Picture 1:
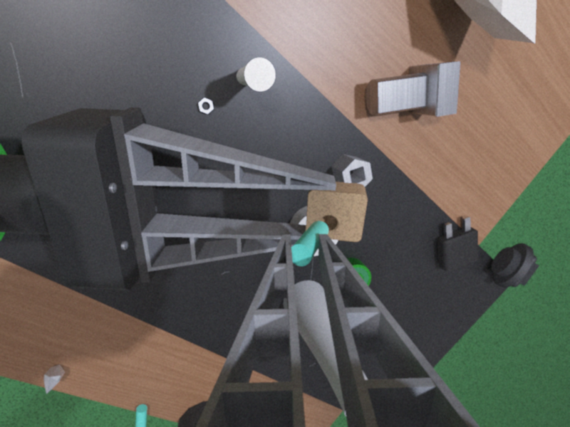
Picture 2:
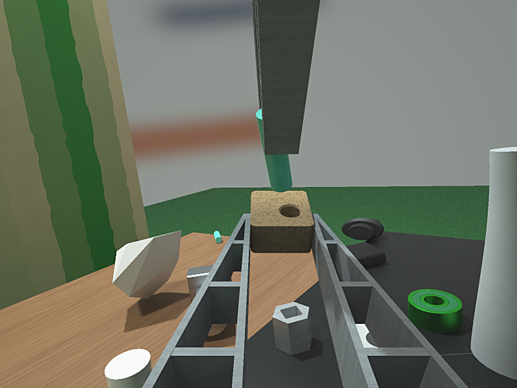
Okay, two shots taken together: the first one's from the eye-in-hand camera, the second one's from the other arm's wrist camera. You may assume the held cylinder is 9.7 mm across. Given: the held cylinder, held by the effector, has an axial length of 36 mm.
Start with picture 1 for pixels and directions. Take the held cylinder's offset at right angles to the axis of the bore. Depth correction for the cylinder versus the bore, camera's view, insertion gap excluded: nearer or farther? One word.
farther
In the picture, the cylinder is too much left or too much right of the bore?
Too much left
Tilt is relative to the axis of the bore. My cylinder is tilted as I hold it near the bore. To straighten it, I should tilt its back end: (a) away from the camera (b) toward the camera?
a
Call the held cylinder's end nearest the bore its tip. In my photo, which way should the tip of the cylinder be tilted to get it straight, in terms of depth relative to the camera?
Toward the camera
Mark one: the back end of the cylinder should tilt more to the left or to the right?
right
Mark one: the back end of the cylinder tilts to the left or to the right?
left
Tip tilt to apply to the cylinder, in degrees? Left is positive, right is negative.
+11.2°
